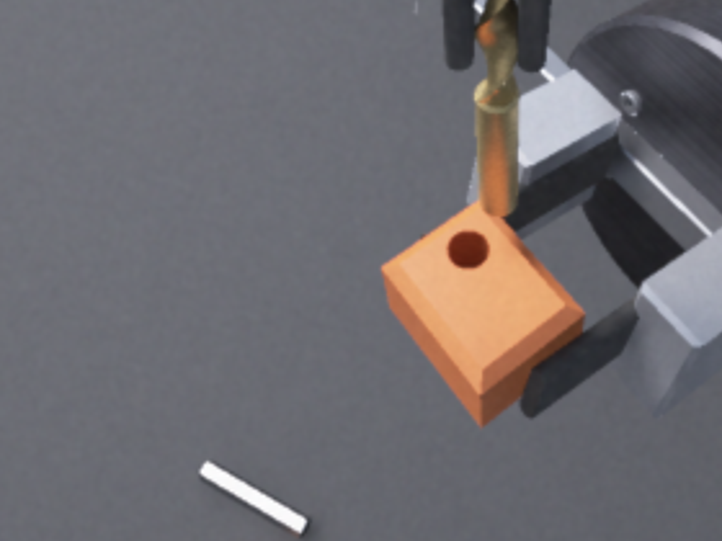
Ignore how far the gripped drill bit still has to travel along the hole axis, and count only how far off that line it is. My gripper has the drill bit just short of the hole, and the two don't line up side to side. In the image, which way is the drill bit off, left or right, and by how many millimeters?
Right, 5.0 mm
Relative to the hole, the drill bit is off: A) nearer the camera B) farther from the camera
B
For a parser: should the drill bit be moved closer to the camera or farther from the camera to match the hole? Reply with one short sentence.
It should be moved closer to the camera.
